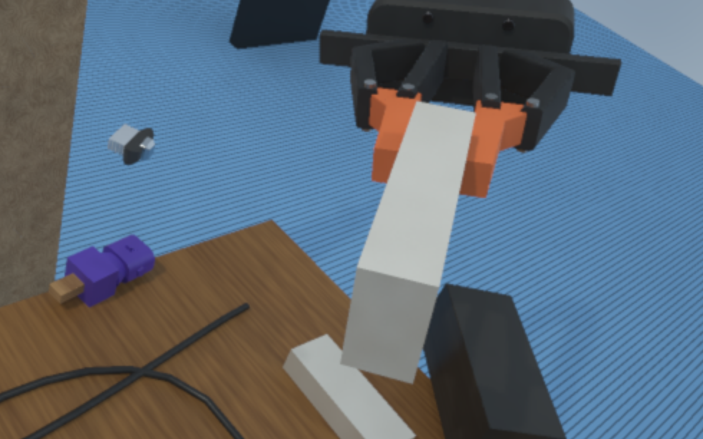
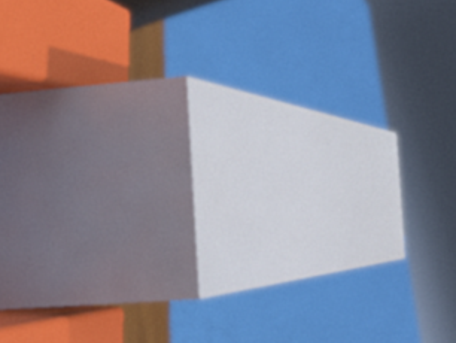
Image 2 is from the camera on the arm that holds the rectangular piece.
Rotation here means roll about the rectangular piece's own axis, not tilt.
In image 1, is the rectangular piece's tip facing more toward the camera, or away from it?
toward
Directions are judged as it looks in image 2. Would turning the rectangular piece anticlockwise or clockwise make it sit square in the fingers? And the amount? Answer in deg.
clockwise, 4 degrees
